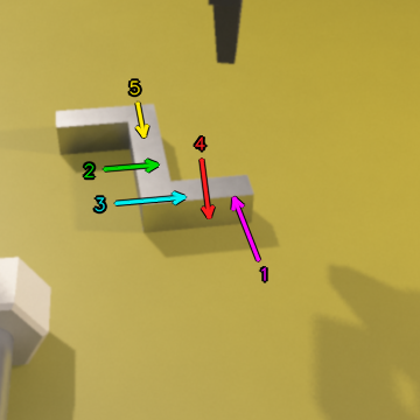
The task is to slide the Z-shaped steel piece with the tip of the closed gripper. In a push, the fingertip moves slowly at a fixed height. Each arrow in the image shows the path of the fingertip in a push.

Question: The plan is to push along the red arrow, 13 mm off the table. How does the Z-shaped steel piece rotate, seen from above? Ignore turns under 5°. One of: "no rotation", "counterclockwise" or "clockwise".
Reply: clockwise
